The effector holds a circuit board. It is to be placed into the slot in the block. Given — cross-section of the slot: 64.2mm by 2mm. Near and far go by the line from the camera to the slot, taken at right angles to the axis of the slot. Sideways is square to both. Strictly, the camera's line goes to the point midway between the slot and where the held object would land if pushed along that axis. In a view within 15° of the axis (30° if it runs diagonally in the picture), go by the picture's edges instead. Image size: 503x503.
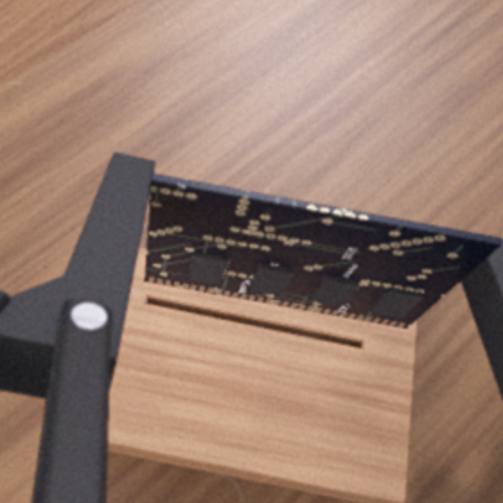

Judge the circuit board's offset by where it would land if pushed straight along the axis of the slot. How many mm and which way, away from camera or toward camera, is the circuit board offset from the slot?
6 mm toward the camera.
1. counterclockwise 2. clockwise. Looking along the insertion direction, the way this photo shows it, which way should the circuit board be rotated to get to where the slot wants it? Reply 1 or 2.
2
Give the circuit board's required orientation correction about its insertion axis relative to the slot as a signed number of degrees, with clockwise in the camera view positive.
2°
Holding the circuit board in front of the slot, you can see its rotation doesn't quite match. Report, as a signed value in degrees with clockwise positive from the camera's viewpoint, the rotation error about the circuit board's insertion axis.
-2 degrees
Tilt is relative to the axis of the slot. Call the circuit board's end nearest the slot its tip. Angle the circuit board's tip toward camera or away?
away
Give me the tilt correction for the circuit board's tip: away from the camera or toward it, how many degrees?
Away from the camera, 2°
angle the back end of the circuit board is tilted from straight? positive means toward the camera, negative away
-2°
